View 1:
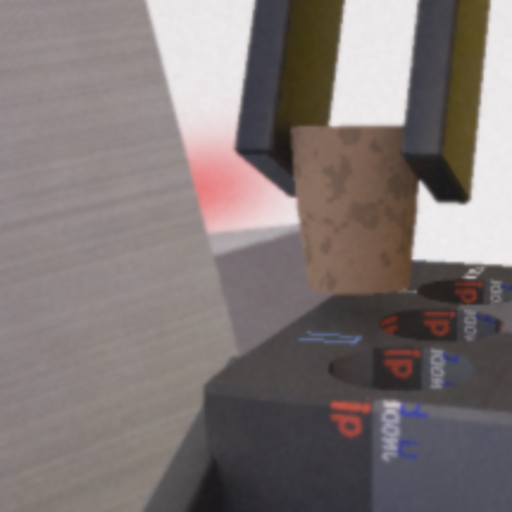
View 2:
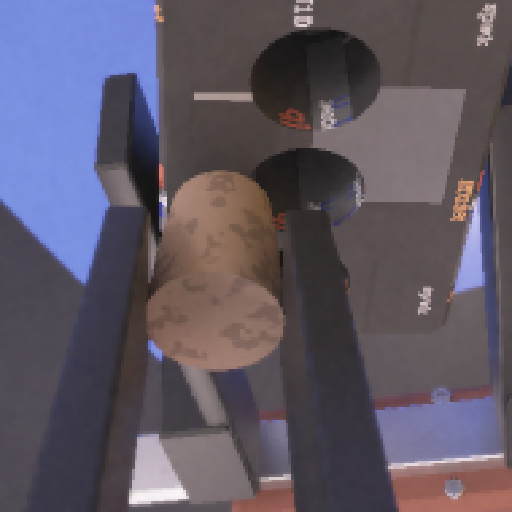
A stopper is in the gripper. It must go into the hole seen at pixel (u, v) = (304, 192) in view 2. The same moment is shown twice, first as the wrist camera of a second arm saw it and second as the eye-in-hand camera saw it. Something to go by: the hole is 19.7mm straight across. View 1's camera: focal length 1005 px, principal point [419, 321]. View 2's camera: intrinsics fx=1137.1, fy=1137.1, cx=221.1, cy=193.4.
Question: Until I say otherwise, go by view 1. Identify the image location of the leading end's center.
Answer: [359, 287]
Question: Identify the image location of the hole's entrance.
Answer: [441, 323]
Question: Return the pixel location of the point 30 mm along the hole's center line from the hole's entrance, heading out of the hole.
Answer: [444, 129]
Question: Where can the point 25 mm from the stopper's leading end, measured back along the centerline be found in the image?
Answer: [356, 127]
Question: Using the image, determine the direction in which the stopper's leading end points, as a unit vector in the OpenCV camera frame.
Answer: [0.01, 0.99, 0.17]
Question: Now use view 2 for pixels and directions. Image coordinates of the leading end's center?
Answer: [221, 210]
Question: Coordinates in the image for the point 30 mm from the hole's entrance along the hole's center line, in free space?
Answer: [315, 337]
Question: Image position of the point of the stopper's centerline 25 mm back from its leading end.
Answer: [214, 322]
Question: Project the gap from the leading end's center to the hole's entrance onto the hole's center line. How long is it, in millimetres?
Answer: 4.9 mm
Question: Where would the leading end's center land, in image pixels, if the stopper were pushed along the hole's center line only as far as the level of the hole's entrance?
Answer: [221, 188]
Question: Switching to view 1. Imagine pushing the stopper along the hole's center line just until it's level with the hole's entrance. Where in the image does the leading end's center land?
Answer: [359, 316]
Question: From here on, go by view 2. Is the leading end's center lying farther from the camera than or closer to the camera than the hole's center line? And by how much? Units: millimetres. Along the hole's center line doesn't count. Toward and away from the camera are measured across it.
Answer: closer, 1.5 mm
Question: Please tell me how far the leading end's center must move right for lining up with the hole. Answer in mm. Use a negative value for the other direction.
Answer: 13.5
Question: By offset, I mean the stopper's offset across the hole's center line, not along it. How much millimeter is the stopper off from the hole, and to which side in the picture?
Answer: 13.5 mm to the left
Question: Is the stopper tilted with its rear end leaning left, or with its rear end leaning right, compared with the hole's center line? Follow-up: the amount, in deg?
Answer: left, 2.1°
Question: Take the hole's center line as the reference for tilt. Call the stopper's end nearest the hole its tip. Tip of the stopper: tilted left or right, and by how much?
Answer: Right by 2.1°
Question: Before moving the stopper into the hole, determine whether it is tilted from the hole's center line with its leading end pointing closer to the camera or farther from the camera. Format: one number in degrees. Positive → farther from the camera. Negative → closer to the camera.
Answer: 5.2
